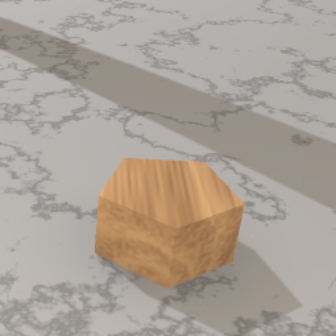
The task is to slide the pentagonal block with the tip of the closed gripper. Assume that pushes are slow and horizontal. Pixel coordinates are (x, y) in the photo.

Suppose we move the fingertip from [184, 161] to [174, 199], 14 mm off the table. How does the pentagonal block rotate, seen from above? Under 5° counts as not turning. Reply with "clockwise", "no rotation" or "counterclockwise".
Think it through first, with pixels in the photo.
In the photo, it goes mostly down.
The center of mass is at [165, 216].
The push's line passes through the center of mass.
Pushing down, through the center of mass, slides it with almost no turn.
Answer: no rotation
